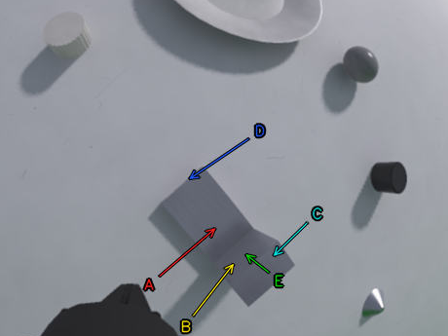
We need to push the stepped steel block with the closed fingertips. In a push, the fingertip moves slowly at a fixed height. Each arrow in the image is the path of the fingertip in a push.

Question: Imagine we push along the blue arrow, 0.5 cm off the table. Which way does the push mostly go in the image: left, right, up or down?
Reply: left

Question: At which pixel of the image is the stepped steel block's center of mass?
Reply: (235, 246)

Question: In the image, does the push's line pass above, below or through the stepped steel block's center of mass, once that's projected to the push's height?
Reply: Above it

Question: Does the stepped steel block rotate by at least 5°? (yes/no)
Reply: yes
